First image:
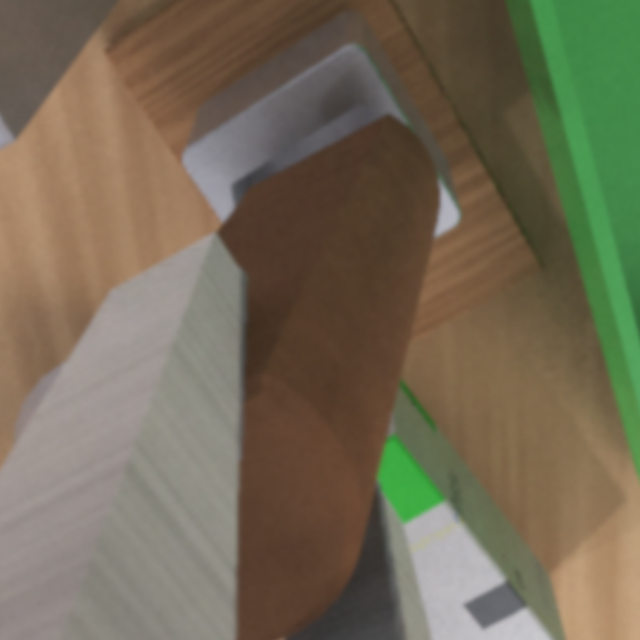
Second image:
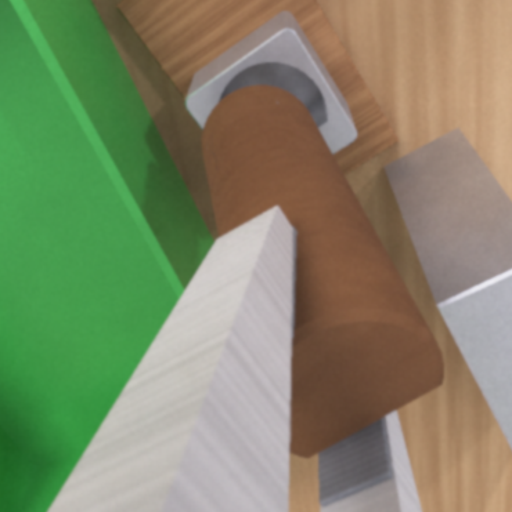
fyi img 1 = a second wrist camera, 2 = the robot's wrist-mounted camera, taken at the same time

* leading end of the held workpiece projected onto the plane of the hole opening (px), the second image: (259, 128)
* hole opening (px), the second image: (272, 120)

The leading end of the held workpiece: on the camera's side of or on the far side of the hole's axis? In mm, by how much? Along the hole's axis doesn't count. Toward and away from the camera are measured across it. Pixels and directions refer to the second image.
far side, 2 mm

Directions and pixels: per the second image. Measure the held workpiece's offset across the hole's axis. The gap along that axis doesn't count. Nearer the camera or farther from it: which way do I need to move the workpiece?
Nearer the camera.
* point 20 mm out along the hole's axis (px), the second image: (272, 145)
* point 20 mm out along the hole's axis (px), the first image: (321, 235)
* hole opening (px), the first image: (322, 188)
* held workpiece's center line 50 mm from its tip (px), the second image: (295, 240)
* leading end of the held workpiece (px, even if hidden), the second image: (259, 141)

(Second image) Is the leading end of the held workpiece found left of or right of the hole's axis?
left

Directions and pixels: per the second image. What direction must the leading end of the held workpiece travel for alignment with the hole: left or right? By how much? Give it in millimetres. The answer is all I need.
right, 3 mm

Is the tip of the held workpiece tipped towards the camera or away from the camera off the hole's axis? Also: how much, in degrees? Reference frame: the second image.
towards, 3 deg

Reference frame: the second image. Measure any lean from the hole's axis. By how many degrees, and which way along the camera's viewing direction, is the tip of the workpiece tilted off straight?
3° toward the camera
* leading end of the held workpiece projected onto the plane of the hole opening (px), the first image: (344, 175)
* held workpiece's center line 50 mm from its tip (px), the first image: (285, 318)
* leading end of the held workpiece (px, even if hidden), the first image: (345, 197)

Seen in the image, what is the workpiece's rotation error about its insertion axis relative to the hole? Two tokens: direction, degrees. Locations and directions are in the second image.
clockwise 2

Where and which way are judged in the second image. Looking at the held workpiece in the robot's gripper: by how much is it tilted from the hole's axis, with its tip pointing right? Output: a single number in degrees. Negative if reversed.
-8
